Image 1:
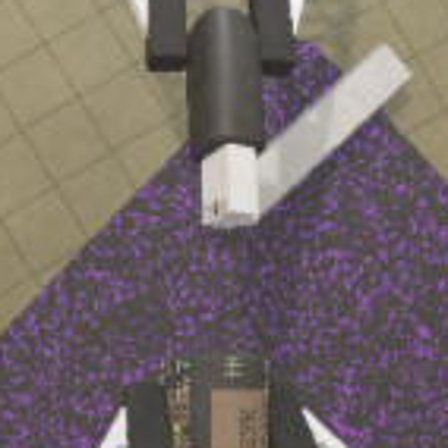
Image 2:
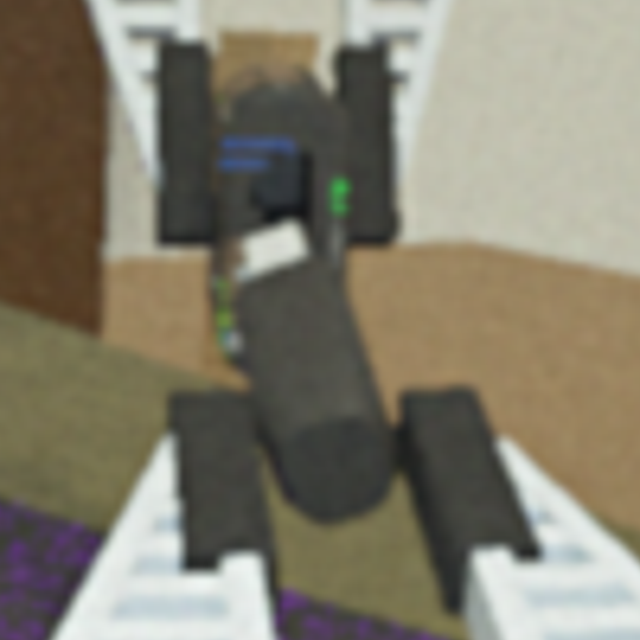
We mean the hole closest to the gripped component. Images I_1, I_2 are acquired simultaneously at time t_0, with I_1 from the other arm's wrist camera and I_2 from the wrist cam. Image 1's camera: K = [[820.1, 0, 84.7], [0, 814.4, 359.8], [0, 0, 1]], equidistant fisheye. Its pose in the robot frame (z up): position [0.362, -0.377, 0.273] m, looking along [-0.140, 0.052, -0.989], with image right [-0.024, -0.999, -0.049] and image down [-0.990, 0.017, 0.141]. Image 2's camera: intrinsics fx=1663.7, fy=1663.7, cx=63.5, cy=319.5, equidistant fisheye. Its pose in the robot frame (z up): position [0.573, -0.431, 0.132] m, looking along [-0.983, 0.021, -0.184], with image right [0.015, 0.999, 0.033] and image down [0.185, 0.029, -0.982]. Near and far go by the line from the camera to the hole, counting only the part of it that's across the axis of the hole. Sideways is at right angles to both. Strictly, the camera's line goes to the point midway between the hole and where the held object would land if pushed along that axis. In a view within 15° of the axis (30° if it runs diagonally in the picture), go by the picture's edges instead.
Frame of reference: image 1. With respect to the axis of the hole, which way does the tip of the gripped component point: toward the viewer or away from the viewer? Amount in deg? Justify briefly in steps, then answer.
Tip at [230, 220]
30 mm back along its center line: [224, 92]
If it were straight, that would be at [225, 86]
The difference has a component of 5.0 px away from the viewer
At about 1.52 px/mm, that's 5.0 / 1.52 = 3.3 mm
Its rear end leans asin(3.3 / 30) = 6° that way, so its tip points toward the viewer
=> 6° toward

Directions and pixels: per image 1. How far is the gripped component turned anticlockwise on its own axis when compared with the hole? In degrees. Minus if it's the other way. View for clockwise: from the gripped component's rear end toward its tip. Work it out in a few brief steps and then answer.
Across its tip, its midline runs from [211, 217] to [248, 222]
Matched to the hole, that would run from [209, 219] to [250, 220]
So it's rolled about 21° anticlockwise
=> 21

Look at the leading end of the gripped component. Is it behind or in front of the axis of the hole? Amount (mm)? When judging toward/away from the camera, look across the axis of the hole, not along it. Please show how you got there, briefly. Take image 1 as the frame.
Image 1: tip at [230, 220], hole at [214, 354]
Image 2: tip at [284, 271], hole at [288, 192]
Let g be the gap along the axis, d the offset away from image 1's camera, and s the offset to the right in image 1
s ≈ 3.5 mm
In image 1 it looks 28.4 mm out along the axis: 1.0 g - 0.02 d = 28.4
In image 2 it looks 8.8 mm out along the axis: 0.29 g + 0.78 d - 0.55 s = 8.8
Solving: g = 28.5 mm, d = 3.2 mm
=> 3.2 mm behind

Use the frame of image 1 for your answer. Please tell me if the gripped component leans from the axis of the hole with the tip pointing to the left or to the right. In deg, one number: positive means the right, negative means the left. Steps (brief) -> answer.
Tip at [230, 220]
30 mm back along its center line: [224, 92]
If it were straight, that would be at [225, 86]
The difference has a component of 1.8 px to the left
At about 4.56 px/mm, that's 1.8 / 4.56 = 0.4 mm
Its rear end leans asin(0.4 / 30) = 1° that way, so its tip points to the right
=> 1

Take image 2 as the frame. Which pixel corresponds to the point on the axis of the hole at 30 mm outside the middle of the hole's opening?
[317, 255]

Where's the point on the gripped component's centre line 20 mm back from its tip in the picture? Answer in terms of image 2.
[303, 342]

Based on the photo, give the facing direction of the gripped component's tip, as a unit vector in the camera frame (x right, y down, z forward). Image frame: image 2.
[0.01, -0.44, 0.90]

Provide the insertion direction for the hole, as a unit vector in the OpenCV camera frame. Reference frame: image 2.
[0.01, -0.34, 0.94]

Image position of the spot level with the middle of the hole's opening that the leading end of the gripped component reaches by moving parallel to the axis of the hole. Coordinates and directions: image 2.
[260, 209]

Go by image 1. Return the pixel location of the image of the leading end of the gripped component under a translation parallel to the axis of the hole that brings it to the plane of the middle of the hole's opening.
[232, 354]
